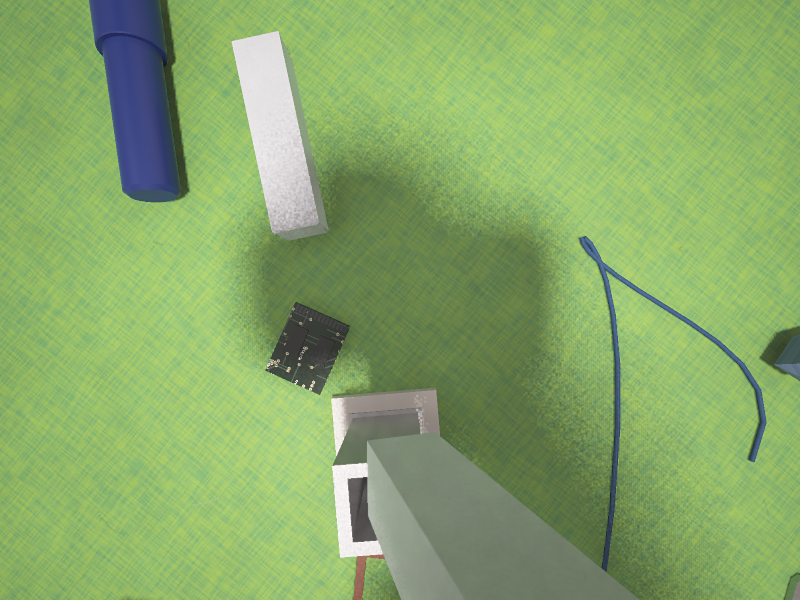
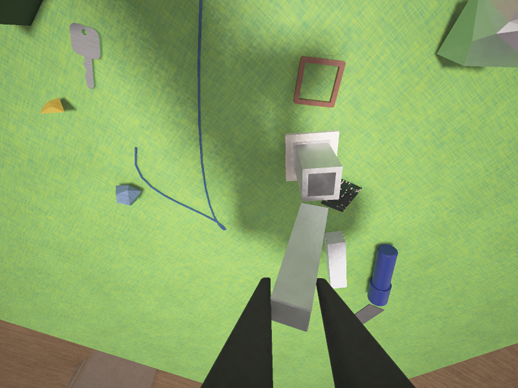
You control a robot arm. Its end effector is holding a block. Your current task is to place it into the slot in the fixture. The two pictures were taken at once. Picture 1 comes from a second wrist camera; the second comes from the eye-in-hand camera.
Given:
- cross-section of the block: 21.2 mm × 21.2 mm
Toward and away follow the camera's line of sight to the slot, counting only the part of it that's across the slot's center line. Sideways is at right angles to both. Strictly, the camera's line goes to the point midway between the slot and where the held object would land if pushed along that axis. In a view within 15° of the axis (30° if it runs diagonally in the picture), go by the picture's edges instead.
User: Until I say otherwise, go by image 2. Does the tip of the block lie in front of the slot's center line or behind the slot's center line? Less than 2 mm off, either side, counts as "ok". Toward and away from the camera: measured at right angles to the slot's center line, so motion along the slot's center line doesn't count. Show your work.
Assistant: Image 2: tip at [313, 215], slot at [321, 184]
Image 1: tip at [401, 471], slot at [381, 508]
Let g be the gap along the axis, d the offset away from image 2's camera, and s the offset to the right in image 2
s ≈ -13.7 mm
In image 2 it looks 21.0 mm out along the axis: 0.55 g + 0.83 d + 0.05 s = 21.0
In image 1 it looks -10.0 mm out along the axis: 0.49 g - 0.77 d + 0.4 s = -10.0
Solving: g = 15.6 mm, d = 15.8 mm
So: behind
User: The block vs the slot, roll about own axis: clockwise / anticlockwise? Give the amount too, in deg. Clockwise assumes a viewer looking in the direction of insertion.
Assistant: clockwise, 4 deg
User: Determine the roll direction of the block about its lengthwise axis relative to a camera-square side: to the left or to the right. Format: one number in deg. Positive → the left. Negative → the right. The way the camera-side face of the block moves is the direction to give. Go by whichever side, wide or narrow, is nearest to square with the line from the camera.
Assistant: 4
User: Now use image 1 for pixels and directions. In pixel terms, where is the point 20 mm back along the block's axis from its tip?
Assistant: [426, 505]
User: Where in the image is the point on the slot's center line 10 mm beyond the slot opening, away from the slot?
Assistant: [380, 526]
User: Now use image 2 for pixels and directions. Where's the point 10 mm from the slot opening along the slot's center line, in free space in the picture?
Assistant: [323, 191]
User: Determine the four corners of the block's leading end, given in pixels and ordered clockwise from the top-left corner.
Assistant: [302, 203], [327, 207], [323, 226], [300, 221]
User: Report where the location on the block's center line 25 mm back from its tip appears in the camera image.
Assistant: [308, 236]
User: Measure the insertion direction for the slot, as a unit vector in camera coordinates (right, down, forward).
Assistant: [0.02, -0.55, 0.83]
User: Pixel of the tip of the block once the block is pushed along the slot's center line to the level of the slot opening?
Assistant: [310, 204]
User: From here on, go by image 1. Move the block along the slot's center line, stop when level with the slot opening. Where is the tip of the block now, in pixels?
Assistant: [402, 450]
